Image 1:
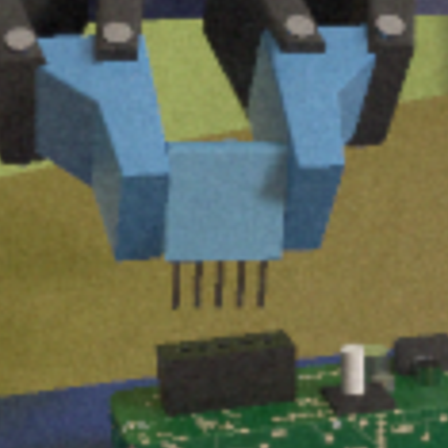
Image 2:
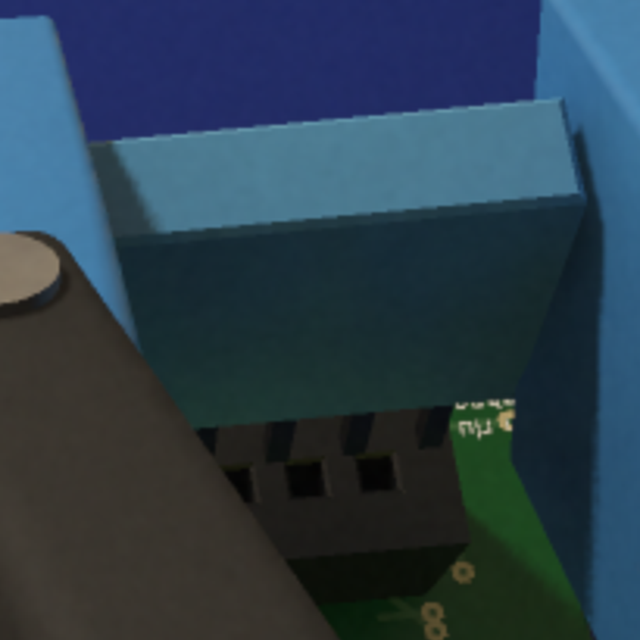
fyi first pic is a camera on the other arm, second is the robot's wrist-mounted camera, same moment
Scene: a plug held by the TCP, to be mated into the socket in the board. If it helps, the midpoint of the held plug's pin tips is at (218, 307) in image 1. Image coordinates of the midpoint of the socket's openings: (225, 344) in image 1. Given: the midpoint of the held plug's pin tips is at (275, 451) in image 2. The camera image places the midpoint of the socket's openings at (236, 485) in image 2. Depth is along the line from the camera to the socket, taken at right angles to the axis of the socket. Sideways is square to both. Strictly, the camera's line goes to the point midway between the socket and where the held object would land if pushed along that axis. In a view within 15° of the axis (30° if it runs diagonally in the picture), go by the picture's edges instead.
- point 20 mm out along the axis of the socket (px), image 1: (218, 226)
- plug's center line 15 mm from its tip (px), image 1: (222, 219)
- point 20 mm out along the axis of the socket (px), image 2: (312, 342)
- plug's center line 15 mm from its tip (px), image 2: (301, 312)
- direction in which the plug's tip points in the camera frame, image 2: [0.05, 0.45, 0.89]
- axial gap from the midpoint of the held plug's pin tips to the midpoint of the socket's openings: 6.4 mm
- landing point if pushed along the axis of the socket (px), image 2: (252, 492)
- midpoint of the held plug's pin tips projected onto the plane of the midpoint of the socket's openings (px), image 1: (220, 344)

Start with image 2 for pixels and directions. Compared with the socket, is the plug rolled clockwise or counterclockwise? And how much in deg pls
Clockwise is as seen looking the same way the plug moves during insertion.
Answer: 1.5 degrees clockwise

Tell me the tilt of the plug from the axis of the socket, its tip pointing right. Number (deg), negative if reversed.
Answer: +7.1

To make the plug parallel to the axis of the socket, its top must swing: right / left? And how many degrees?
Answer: 7.1 degrees right

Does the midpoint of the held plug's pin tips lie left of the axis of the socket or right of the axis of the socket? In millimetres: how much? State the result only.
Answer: 0.9 mm right

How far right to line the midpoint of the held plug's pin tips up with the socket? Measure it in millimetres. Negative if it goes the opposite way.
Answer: -0.9

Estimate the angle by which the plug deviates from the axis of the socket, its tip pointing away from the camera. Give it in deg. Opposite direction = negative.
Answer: -1.2

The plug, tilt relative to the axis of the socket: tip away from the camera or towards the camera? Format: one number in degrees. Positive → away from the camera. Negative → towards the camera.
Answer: -1.2

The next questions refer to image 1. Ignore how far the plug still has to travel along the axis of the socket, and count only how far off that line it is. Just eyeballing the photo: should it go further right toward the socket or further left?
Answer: It should go further right.

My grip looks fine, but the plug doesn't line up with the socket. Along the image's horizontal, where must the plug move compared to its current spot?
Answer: To the right of it.
